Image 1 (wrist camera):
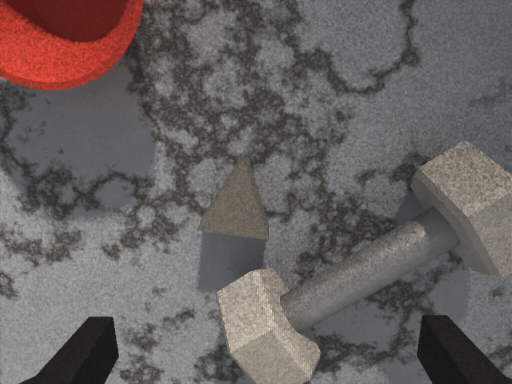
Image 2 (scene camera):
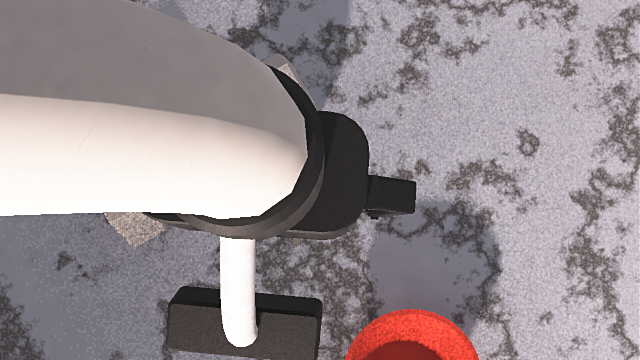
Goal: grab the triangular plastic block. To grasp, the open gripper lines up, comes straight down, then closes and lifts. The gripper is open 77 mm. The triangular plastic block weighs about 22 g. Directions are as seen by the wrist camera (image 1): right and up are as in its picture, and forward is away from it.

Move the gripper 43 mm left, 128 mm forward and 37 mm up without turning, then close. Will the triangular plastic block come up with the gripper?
No
